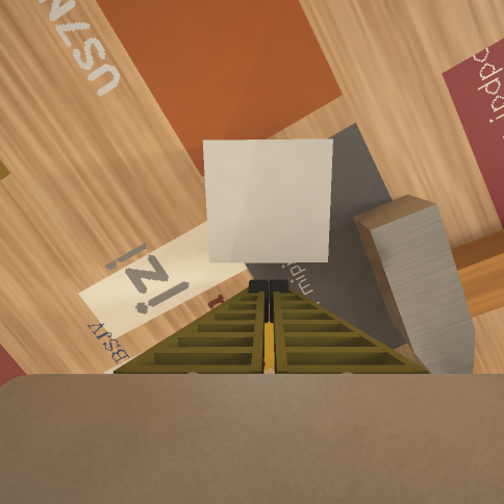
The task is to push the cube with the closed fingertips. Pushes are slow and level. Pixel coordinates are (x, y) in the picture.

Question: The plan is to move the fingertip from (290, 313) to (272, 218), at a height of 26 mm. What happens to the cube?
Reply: It slides along with almost no turn.
